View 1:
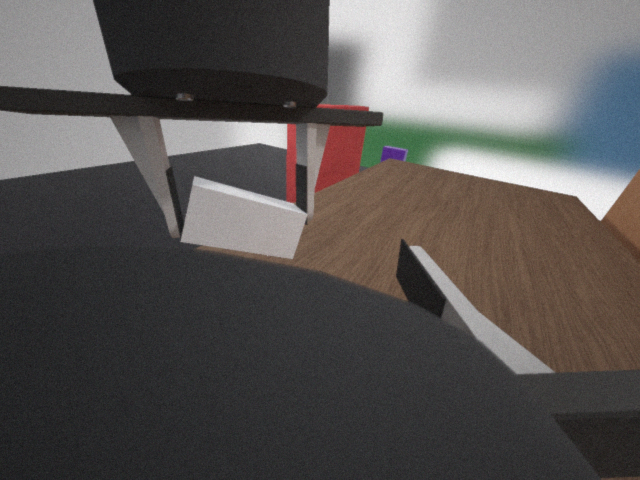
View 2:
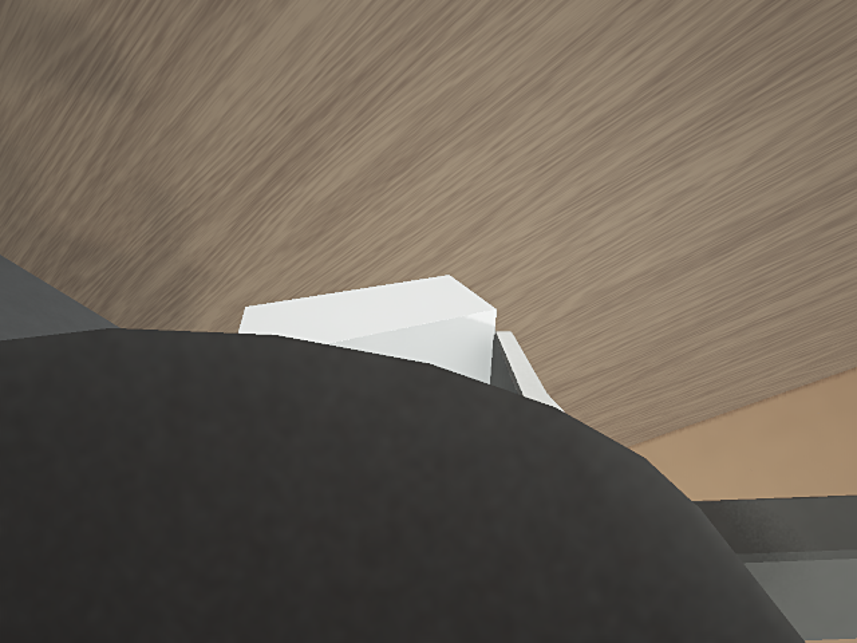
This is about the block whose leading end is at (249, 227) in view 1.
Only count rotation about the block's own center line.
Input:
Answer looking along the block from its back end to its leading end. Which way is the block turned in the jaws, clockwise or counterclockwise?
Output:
Counterclockwise
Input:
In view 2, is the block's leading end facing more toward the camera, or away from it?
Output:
Away
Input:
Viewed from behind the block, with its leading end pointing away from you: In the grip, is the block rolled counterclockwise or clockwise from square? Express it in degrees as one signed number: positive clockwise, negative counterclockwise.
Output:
-20
